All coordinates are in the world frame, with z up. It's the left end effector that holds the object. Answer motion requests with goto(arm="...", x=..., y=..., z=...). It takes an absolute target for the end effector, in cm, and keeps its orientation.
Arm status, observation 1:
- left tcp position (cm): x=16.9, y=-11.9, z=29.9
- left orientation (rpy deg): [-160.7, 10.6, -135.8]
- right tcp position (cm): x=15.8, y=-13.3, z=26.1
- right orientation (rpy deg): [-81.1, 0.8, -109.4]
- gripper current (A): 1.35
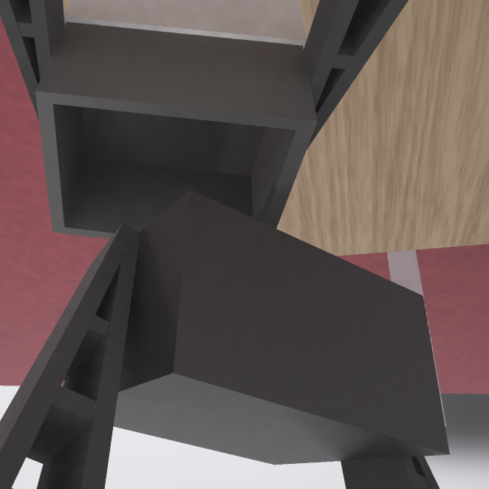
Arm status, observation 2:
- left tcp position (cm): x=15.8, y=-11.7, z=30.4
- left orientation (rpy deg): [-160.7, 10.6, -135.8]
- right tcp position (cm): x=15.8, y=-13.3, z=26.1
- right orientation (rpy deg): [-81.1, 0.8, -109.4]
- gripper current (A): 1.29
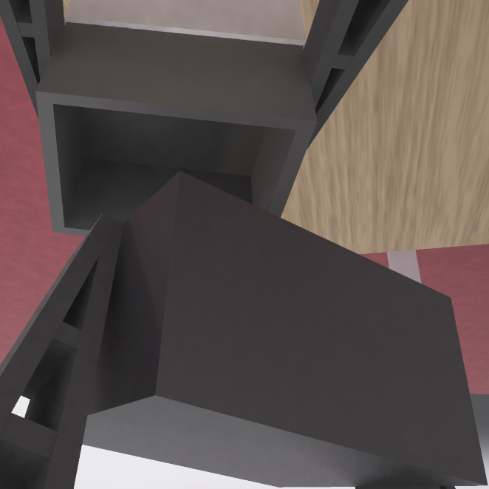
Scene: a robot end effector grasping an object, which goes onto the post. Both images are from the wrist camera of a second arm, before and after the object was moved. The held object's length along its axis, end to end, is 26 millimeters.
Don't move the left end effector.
goto(arm="left", x=15.8, y=-11.7, z=30.4)
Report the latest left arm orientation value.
[-160.7, 10.6, -135.8]
